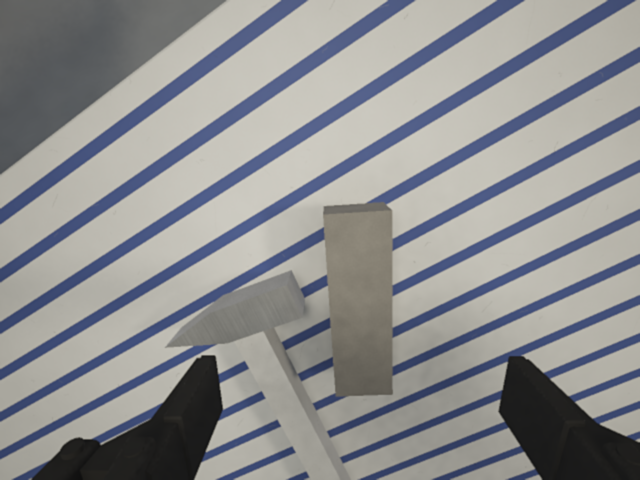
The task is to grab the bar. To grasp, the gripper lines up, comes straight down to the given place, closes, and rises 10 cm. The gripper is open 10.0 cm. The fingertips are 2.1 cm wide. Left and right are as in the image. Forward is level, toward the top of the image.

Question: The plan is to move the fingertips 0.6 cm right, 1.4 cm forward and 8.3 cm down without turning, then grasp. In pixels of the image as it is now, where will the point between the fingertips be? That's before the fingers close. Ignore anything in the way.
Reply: (357, 262)

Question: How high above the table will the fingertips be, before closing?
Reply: 2.1 cm

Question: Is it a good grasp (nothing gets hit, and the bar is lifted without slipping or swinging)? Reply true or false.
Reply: true
